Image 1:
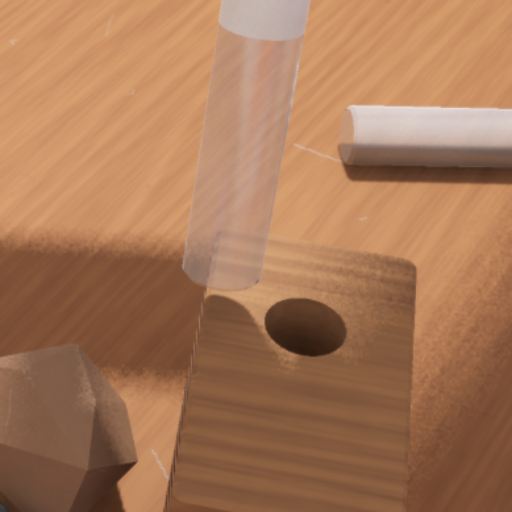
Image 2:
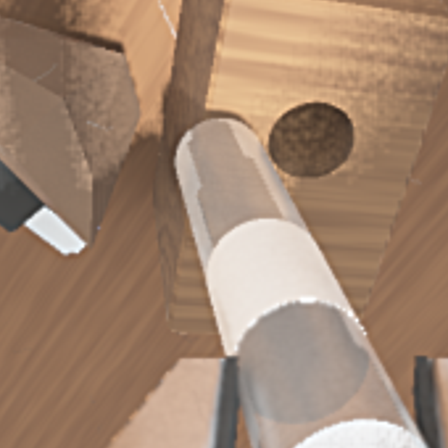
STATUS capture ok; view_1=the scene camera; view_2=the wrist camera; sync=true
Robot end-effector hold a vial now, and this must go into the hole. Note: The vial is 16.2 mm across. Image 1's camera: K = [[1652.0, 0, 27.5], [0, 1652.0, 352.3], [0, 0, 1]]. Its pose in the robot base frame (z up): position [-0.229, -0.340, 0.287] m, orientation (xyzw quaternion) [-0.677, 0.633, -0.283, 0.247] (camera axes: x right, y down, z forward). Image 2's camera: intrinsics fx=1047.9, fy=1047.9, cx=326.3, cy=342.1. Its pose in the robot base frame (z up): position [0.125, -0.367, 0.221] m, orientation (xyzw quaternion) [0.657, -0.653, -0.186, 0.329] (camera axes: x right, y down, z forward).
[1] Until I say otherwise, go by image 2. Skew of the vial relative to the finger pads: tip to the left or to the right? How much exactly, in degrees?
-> Left, 12°
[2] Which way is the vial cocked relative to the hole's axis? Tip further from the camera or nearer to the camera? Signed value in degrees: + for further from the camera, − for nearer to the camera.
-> +15
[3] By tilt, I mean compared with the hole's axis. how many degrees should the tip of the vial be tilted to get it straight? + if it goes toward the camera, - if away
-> +15°
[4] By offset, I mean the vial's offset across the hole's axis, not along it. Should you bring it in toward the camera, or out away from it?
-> Out away from it
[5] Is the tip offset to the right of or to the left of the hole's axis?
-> Left
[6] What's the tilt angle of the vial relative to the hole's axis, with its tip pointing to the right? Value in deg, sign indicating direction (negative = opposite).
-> -5
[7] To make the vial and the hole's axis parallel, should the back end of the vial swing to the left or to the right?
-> Left
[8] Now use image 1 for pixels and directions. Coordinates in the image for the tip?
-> (221, 274)
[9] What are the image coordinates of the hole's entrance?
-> (305, 326)
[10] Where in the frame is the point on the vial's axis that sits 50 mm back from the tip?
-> (259, 40)
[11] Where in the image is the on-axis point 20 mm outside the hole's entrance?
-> (324, 255)
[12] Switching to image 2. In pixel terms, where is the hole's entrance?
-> (311, 141)
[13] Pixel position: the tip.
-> (219, 160)
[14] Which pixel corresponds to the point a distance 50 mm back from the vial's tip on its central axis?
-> (262, 265)
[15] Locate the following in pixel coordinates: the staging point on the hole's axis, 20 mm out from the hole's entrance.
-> (331, 200)
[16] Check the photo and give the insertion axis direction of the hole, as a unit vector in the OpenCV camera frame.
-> [-0.19, -0.68, 0.71]
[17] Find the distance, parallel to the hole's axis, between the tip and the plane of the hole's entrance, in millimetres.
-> 10.0 mm
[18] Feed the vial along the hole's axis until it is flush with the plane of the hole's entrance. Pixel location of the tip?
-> (213, 131)
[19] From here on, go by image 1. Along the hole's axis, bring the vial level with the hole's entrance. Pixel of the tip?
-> (213, 309)
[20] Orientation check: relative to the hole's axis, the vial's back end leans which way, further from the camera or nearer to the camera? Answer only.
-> Further
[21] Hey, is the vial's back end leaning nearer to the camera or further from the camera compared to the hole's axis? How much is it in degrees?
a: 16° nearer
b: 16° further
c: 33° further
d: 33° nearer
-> b
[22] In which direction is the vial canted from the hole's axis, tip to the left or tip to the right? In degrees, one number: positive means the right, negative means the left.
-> +3
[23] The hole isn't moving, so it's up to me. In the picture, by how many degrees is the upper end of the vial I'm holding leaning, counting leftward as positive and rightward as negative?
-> 3°
